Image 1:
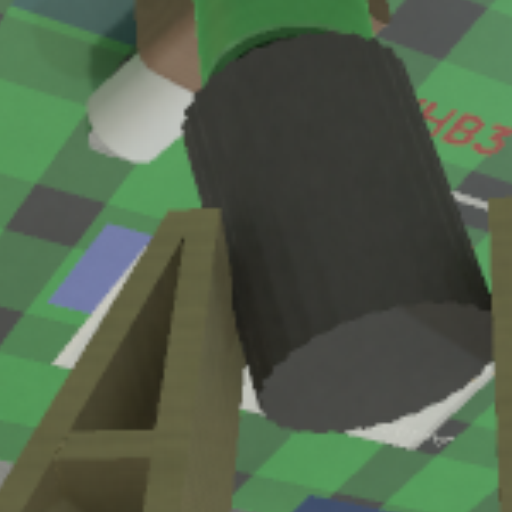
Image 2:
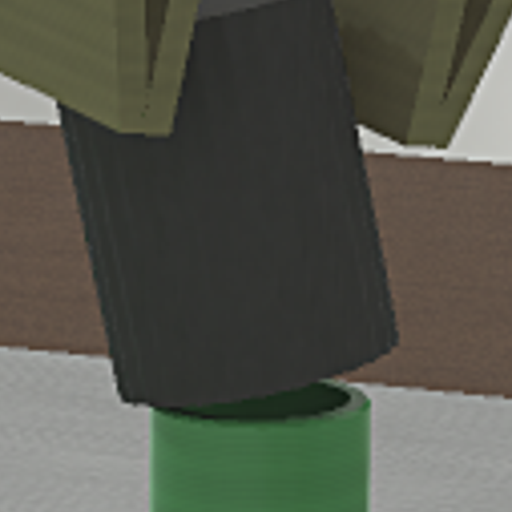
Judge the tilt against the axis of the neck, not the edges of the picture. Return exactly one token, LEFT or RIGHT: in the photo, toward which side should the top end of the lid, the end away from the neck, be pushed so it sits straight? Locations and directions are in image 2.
RIGHT
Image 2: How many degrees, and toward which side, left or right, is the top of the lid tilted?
11.7 degrees, left
